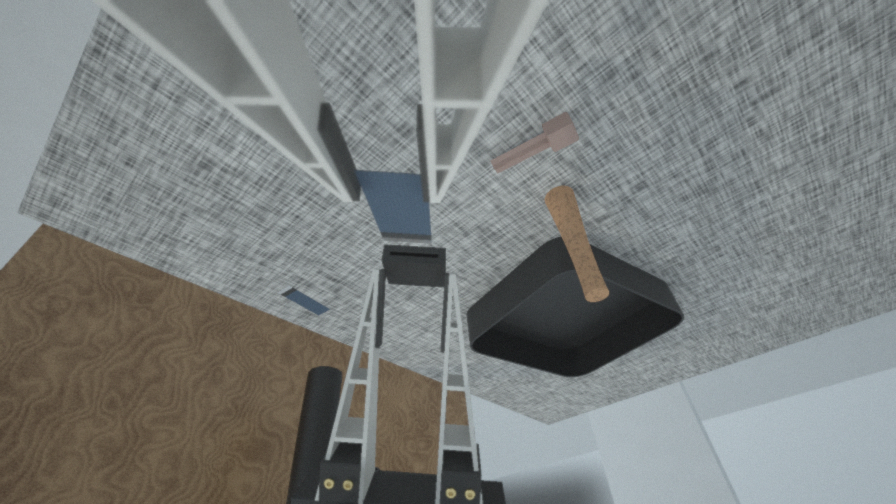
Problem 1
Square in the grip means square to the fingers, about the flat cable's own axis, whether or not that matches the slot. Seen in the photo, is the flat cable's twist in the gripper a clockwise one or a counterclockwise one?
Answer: It's a clockwise twist.
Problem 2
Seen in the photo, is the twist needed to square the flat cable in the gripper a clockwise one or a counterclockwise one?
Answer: It's a counterclockwise twist.
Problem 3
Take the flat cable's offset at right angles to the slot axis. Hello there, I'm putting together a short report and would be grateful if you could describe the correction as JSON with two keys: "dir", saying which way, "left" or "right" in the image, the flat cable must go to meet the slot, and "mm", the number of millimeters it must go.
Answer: {"dir": "right", "mm": 1.7}
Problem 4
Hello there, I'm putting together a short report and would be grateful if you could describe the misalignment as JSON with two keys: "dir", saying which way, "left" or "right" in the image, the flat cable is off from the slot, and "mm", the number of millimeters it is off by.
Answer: {"dir": "left", "mm": 1.7}
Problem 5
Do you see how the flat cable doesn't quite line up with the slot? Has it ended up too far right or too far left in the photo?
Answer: It's ended up too far left.
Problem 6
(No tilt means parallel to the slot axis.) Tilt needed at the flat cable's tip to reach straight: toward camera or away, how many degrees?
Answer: Toward, 12°
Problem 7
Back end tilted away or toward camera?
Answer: toward
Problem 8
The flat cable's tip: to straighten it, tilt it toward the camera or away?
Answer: Toward, by 12°.
